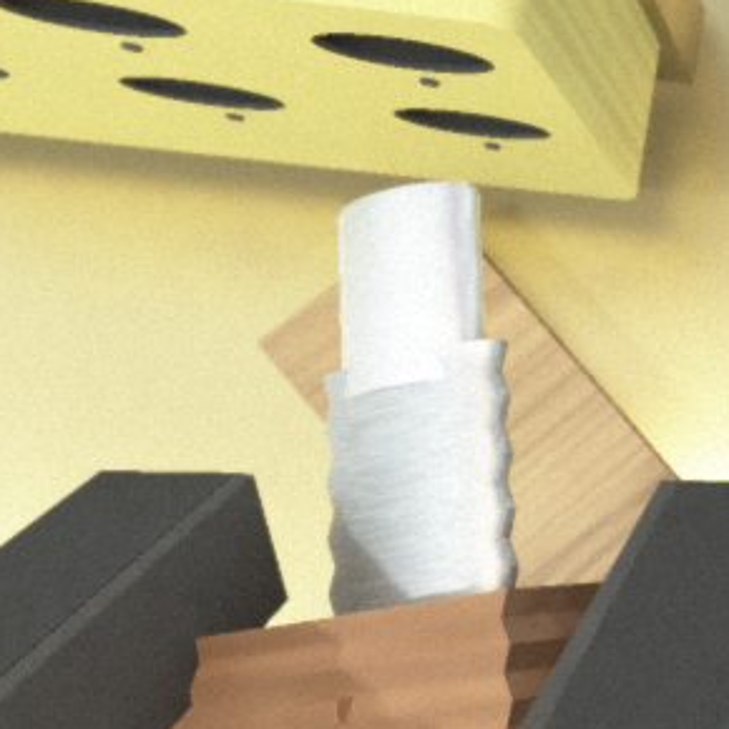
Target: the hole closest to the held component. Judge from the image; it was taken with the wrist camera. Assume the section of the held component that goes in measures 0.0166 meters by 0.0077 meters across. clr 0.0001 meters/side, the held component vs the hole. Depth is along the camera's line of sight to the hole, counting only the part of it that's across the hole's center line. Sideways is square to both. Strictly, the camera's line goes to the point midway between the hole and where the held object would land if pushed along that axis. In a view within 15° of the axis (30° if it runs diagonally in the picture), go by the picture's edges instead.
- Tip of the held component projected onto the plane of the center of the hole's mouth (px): (436, 57)
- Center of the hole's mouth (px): (403, 54)

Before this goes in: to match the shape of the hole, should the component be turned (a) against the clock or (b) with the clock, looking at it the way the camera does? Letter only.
b
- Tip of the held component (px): (408, 200)
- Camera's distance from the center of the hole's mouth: 15.6 cm
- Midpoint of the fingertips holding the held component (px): (472, 539)
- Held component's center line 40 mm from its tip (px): (422, 598)

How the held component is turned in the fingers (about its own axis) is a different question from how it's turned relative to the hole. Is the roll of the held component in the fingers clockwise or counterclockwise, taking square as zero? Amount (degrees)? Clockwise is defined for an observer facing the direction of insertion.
Counterclockwise, 20 deg
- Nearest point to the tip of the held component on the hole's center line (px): (374, 197)
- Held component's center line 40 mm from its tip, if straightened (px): (329, 601)

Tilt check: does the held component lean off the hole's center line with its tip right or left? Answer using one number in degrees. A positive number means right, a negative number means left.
-11
